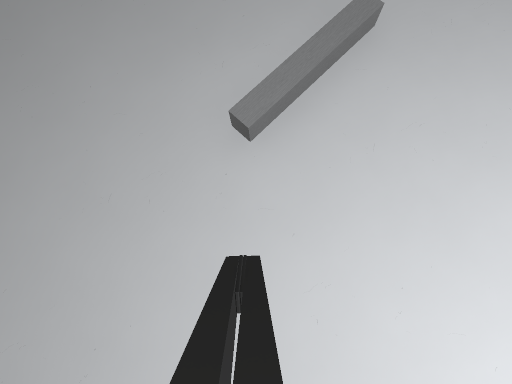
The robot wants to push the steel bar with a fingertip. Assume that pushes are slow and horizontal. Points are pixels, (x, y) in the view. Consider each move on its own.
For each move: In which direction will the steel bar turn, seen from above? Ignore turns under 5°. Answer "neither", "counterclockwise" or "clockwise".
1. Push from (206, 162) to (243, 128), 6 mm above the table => neither
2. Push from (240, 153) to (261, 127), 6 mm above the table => neither
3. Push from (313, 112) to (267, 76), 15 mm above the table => clockwise
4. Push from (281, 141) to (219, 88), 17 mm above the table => clockwise
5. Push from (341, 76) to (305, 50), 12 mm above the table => counterclockwise
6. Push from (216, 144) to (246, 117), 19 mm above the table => neither
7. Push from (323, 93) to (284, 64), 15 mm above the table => clockwise
